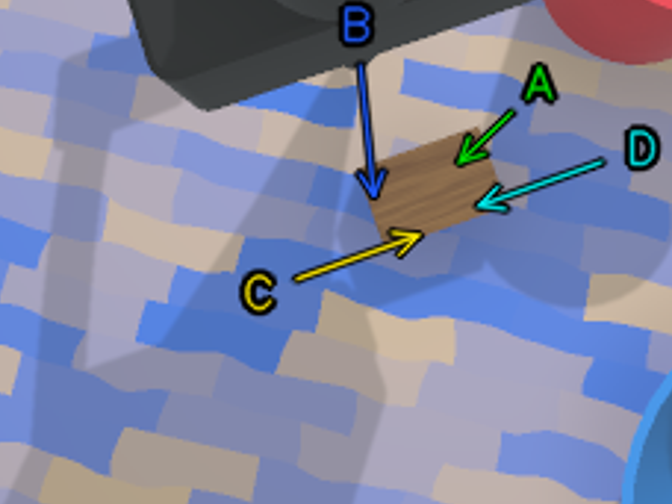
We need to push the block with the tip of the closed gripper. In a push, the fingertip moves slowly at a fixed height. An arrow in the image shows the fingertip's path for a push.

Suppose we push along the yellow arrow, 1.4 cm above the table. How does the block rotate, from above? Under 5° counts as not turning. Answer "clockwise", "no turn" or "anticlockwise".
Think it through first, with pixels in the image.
The push goes from [296, 279] to [417, 235].
In the image, it goes mostly right.
The center of mass is at [430, 188].
The push's line passes below the center of mass.
Pushing right, below the center of mass, turns it counterclockwise.
Answer: anticlockwise
